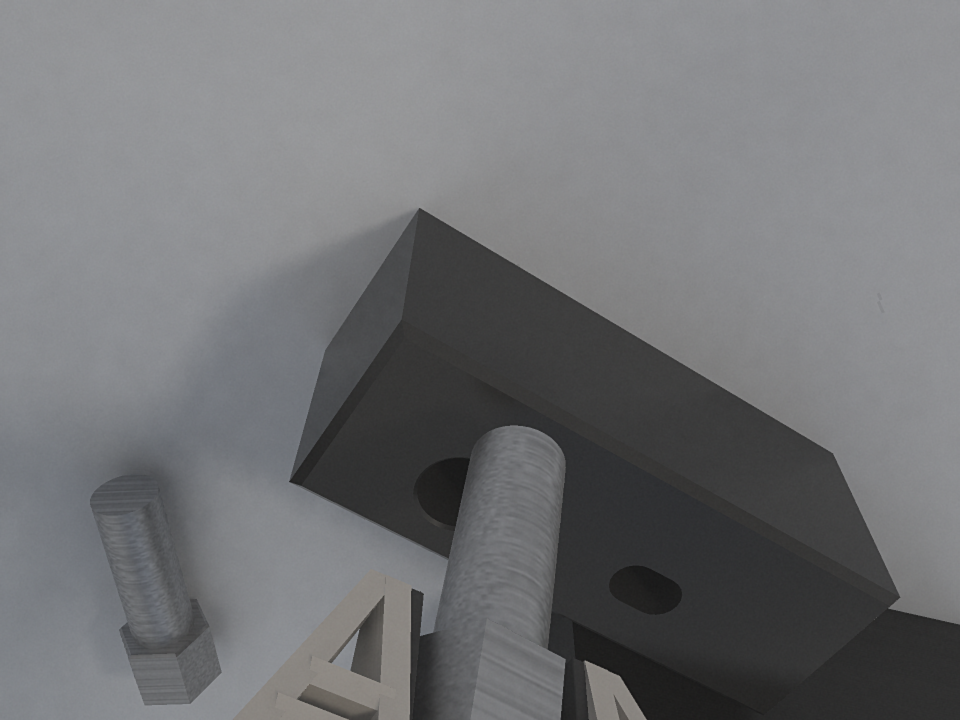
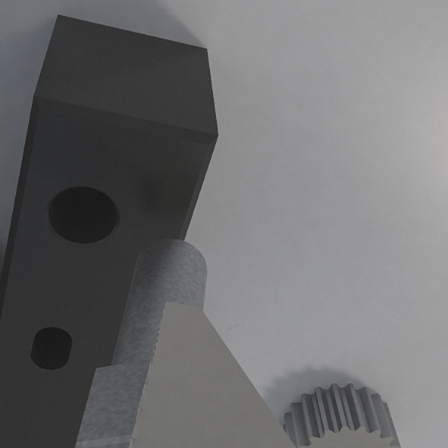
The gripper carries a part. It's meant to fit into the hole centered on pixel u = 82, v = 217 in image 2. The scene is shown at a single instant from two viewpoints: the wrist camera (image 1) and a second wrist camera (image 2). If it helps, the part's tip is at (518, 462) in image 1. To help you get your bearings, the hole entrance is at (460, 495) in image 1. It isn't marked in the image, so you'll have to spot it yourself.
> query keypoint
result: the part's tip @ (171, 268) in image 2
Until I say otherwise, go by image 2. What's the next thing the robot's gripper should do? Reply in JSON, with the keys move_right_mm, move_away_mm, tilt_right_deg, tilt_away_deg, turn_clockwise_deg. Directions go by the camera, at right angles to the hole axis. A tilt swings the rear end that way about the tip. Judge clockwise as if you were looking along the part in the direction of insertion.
{"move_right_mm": -15.1, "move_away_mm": -1.6, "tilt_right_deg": 7, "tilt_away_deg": 5, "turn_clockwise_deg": 0}
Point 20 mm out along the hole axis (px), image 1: (455, 600)
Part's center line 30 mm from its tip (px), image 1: (486, 666)
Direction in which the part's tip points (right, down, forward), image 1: [0.13, -0.57, 0.81]
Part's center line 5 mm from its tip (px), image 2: (168, 286)
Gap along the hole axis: 10.5 mm
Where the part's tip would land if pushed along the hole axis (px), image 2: (170, 230)
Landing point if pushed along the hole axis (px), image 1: (516, 413)
